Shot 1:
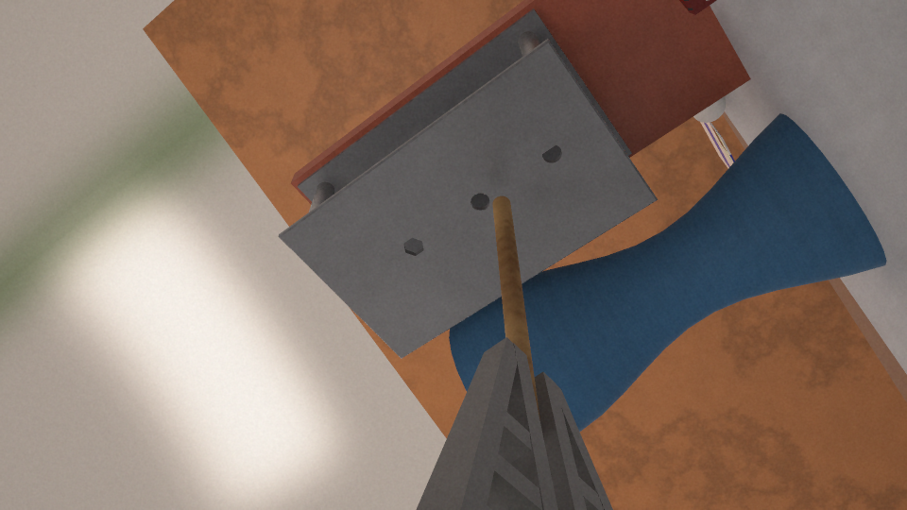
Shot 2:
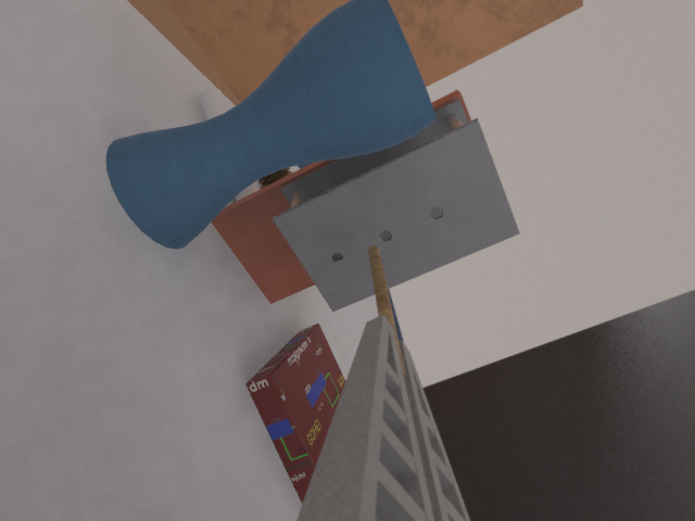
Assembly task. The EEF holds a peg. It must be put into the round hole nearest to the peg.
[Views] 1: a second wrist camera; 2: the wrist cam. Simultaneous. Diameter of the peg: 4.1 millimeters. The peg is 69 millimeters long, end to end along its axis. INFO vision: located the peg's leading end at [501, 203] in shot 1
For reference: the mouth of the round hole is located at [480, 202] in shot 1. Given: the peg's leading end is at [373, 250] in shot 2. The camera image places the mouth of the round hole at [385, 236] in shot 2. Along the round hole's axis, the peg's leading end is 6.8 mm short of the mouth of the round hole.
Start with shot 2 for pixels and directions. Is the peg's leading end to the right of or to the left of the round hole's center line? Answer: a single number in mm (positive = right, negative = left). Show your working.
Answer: Tip at [373, 250], round hole at [385, 236]
Gap along the axis ≈ 6.8 mm
Pushed straight in, it lands at [372, 241]
Its miss has a component of 13.8 px left
Scale that way ≈ 2.69 px/mm
Offset = 13.8 / 2.69 = 5.1 mm
Answer: -5.1
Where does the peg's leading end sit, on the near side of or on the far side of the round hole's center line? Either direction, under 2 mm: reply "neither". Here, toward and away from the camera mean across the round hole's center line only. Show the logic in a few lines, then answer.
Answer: Shot 2: tip at [373, 250], round hole at [385, 236]
Shot 1: tip at [501, 203], round hole at [480, 202]
Let g be the gap along the axis, d the offset away from shot 2's camera, and s the offset to the right in shot 2
s ≈ -5.1 mm
In shot 2 it looks 4.3 mm out along the axis: 0.47 g + 0.88 d + 0.03 s = 4.3
In shot 1 it looks 0.9 mm out along the axis: 0.45 g - 0.87 d + 0.2 s = 0.9
Solving: g = 6.9 mm, d = 1.4 mm
Answer: neither
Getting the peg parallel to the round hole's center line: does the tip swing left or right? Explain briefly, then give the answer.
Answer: Tip at [373, 250]
30 mm back along its center line: [381, 292]
If it were straight, that would be at [379, 298]
The difference has a component of 3.0 px right
At about 3.26 px/mm, that's 3.0 / 3.26 = 0.9 mm
Its back end leans asin(0.9 / 30) = 2° that way, so its tip points left
Answer: Right
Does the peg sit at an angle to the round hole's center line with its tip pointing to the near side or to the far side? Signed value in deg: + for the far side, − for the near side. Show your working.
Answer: If it were straight, the peg would be seen about 30° from end-on
It's seen about 26° from end-on
Its back end leans 30 - 26 = 4° to the near side, so its tip points to the far side
Answer: +4
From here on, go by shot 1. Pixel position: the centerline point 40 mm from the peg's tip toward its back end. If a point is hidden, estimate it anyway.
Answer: [514, 316]
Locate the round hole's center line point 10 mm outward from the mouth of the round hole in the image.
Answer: [482, 221]
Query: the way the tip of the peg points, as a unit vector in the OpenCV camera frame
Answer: [-0.01, -0.57, 0.82]
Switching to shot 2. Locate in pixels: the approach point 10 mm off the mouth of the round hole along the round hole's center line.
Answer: [387, 249]
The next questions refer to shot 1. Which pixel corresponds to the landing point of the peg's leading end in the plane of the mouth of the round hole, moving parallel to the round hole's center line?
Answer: [499, 190]
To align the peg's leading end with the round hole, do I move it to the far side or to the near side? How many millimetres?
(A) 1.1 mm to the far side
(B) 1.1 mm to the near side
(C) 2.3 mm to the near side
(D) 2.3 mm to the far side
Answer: D
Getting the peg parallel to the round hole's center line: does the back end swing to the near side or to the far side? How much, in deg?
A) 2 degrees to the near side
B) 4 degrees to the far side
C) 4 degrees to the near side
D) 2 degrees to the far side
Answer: C
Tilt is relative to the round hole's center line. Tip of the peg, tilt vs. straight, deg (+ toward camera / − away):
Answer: 4°
